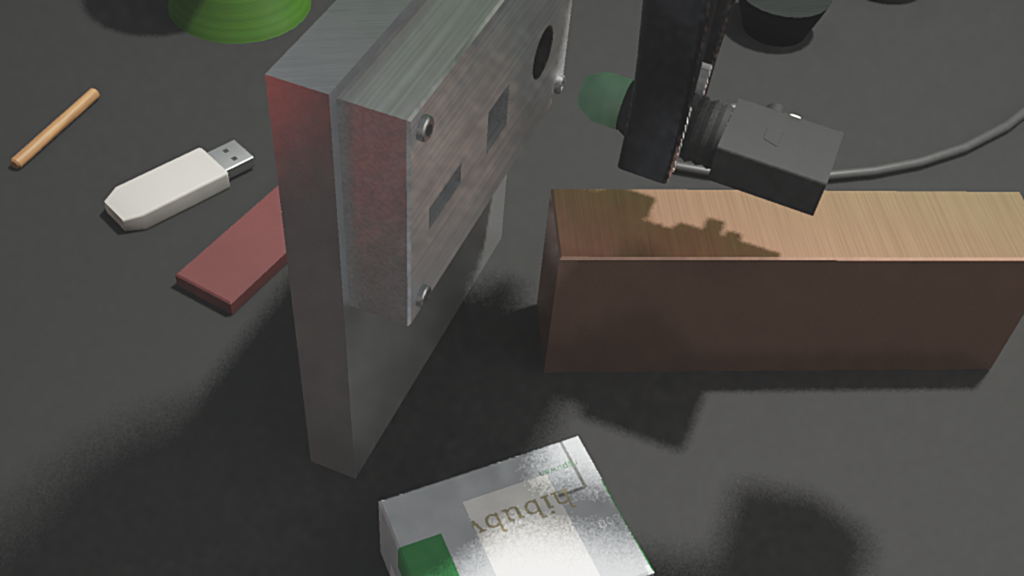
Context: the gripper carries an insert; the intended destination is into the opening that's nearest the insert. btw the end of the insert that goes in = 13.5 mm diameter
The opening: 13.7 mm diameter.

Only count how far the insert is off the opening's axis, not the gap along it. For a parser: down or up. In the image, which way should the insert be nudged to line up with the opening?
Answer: up

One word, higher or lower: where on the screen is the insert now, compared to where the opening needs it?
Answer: lower

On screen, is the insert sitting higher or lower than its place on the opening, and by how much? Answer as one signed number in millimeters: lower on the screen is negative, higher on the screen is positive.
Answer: -6 mm

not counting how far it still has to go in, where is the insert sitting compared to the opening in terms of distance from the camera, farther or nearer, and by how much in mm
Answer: farther, 5 mm

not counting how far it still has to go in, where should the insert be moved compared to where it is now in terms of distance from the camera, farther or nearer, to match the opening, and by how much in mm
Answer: nearer, 5 mm

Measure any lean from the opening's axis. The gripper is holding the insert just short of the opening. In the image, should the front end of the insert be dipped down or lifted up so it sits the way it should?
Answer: down
